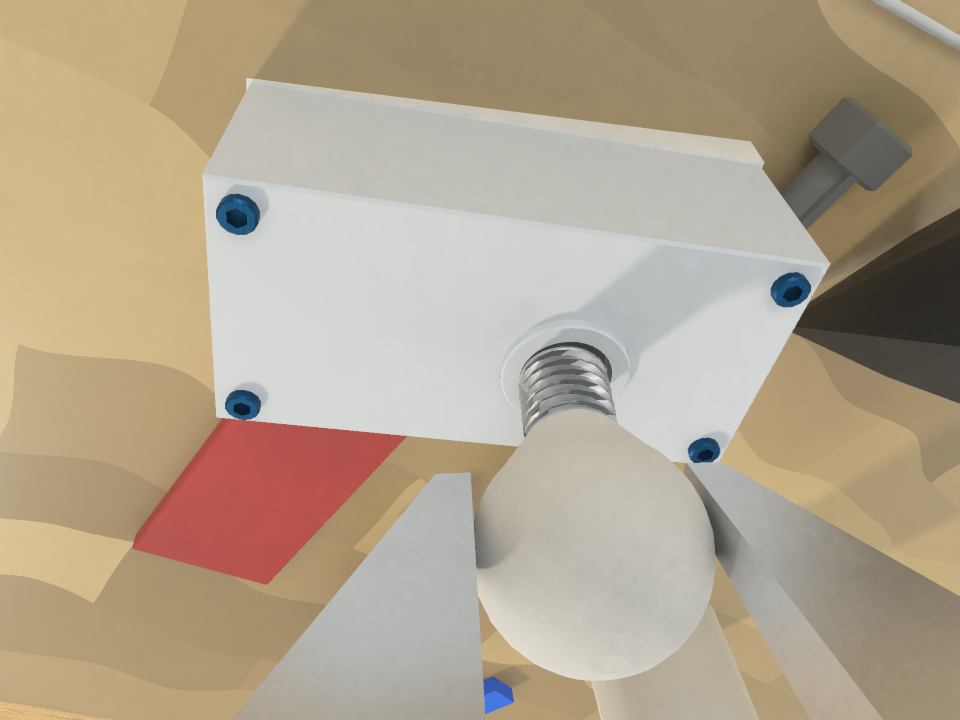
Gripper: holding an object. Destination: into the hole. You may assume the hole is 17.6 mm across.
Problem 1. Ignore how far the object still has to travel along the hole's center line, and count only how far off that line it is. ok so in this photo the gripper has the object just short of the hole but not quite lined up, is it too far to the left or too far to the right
too far to the left

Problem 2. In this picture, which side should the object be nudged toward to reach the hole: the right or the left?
It should be nudged toward the right.
